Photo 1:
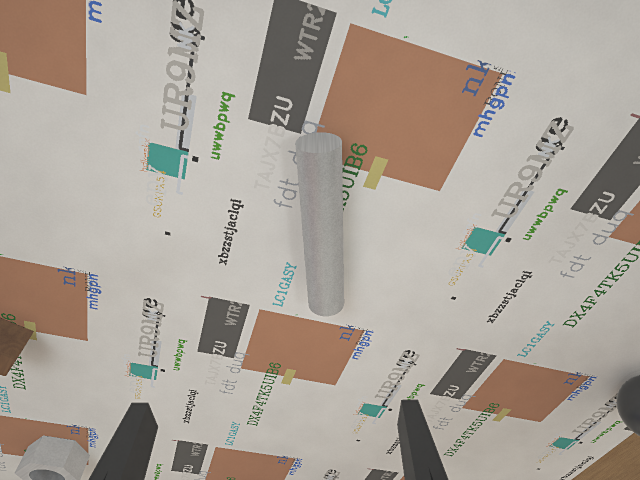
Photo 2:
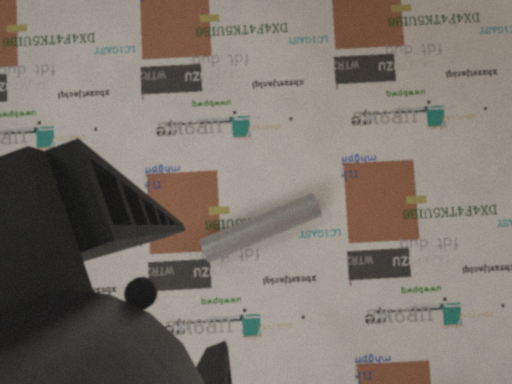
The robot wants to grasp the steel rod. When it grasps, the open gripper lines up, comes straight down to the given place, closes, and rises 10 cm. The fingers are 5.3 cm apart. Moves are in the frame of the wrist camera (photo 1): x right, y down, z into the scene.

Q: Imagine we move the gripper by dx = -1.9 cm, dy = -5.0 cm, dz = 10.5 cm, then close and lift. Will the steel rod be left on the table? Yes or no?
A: Yes

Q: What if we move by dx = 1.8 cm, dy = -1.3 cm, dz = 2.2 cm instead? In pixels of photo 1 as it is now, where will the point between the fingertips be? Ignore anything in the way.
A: (351, 332)

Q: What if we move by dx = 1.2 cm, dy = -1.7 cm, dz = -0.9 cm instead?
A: (334, 346)

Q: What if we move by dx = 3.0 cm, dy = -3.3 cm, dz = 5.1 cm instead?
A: (384, 254)

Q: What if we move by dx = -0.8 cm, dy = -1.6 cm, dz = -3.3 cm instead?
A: (202, 388)

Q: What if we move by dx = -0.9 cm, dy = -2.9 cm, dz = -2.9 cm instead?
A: (196, 295)

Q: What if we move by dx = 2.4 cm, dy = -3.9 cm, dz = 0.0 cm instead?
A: (387, 231)

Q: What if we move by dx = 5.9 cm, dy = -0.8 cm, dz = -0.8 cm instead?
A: (567, 387)
